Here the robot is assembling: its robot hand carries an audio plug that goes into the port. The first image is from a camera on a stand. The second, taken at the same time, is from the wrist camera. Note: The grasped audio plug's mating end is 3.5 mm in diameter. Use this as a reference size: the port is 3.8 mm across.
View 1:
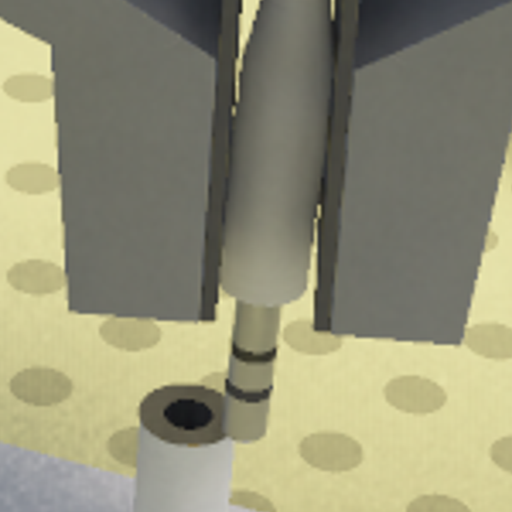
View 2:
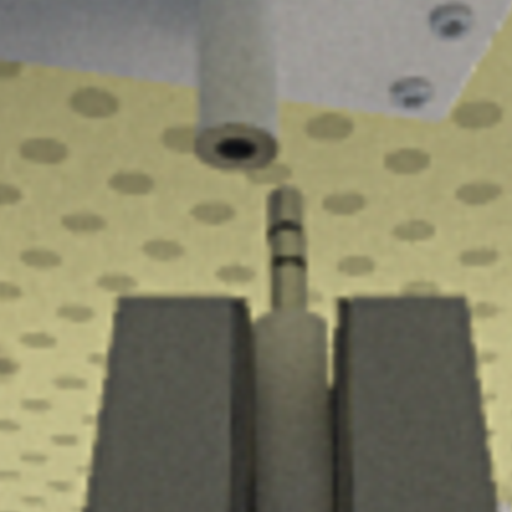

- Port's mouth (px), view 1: (188, 414)
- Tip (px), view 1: (243, 433)
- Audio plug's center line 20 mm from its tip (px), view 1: (270, 211)
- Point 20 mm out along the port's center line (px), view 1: (206, 199)
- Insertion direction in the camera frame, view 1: [-0.05, 0.88, 0.48]
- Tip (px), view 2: (284, 192)
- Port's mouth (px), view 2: (236, 148)
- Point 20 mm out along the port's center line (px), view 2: (235, 348)
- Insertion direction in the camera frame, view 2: [-0.01, -0.93, 0.38]
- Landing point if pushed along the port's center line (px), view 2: (284, 173)
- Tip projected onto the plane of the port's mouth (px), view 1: (241, 455)
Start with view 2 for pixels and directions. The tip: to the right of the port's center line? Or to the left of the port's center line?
Right
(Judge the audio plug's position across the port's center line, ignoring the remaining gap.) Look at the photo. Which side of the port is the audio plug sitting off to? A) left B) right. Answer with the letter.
B
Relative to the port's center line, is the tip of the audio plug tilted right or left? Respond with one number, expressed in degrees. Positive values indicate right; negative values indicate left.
-1
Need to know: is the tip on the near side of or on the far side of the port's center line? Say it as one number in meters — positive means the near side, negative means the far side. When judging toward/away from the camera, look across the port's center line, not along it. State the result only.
-0.004
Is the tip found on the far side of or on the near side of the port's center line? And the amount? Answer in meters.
0.004 m to the far side
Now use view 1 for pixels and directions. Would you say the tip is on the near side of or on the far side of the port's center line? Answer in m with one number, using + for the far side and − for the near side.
-0.004
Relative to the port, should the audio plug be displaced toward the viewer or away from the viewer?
Away from the viewer
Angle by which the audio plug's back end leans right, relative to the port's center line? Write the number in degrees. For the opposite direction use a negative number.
1
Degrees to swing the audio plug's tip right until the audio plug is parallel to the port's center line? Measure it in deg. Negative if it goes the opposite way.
1
